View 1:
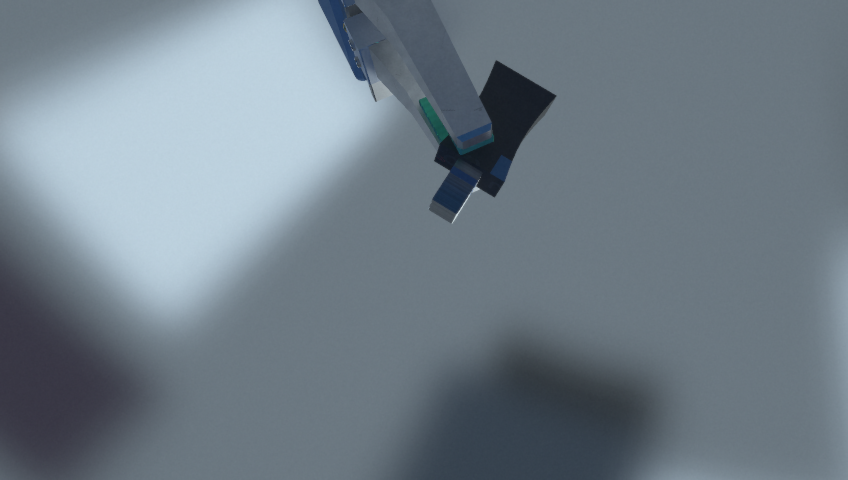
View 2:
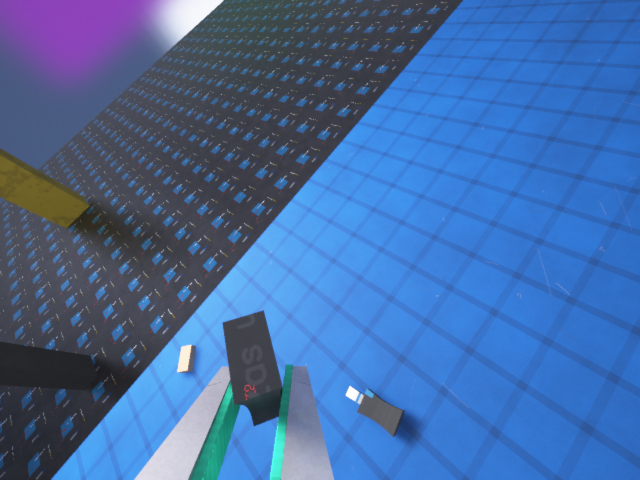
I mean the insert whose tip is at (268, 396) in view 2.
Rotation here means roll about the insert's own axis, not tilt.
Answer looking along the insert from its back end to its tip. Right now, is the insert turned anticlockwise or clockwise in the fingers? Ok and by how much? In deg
Anticlockwise, 19 deg
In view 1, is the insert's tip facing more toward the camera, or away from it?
Toward
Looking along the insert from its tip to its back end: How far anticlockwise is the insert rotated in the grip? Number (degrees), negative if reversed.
-19
